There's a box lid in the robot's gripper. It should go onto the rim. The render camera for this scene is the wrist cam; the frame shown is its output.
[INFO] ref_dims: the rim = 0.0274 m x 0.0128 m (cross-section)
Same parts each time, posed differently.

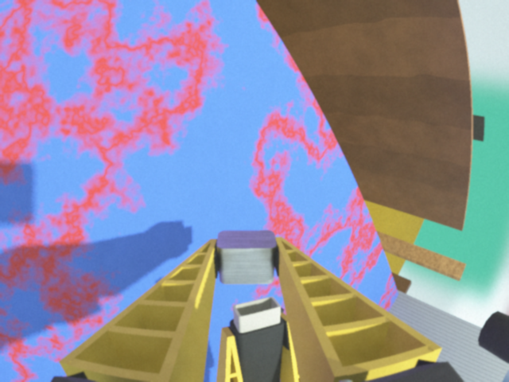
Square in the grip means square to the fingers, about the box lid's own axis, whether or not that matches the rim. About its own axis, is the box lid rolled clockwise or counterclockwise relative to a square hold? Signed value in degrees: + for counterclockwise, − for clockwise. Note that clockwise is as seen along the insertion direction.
0
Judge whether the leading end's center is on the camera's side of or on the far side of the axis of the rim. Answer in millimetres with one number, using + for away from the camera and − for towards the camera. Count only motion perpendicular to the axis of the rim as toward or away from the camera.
+8

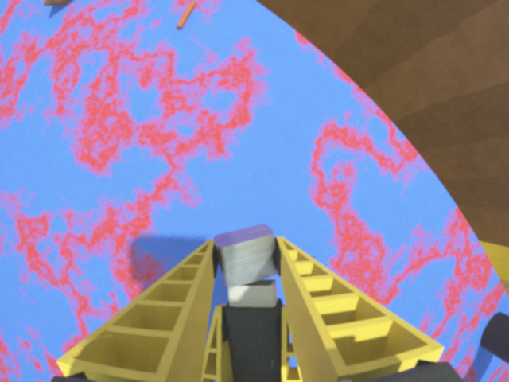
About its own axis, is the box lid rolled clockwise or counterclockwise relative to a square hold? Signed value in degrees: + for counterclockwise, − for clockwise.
+15
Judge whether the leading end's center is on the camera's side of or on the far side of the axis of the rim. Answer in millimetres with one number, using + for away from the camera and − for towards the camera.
+3

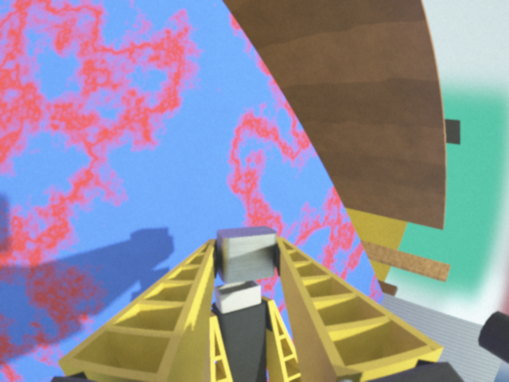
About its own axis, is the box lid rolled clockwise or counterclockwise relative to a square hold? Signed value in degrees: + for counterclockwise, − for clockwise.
+19
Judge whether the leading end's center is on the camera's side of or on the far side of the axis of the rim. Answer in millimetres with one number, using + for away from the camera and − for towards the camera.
-6

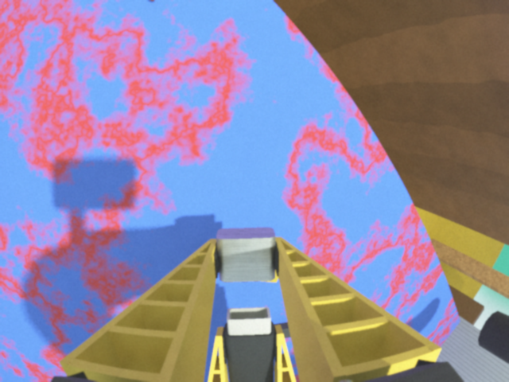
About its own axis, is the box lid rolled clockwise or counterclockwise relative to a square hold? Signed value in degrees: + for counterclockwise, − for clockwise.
0
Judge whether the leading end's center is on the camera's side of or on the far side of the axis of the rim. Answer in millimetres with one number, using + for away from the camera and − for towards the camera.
0

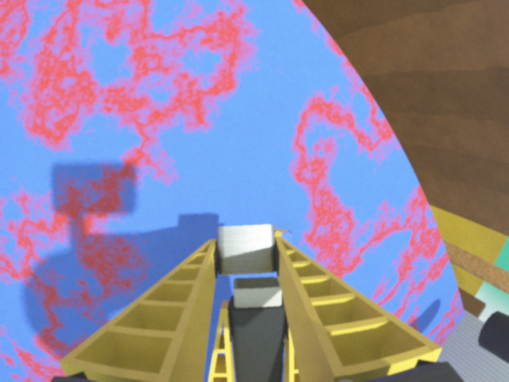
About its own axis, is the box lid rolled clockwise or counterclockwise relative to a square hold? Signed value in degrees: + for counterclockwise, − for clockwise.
+3
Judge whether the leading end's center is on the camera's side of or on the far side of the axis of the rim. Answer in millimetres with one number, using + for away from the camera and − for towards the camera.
+1

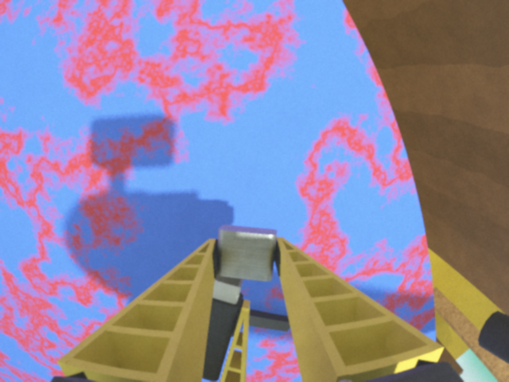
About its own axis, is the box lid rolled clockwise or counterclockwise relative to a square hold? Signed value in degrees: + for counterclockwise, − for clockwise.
-8
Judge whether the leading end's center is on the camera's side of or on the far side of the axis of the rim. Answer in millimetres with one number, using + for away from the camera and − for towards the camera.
-5

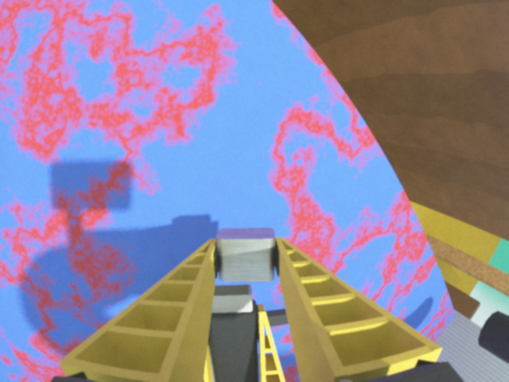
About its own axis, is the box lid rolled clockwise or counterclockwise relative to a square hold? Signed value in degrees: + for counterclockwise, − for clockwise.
-4
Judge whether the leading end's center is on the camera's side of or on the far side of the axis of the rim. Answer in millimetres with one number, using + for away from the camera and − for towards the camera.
-4
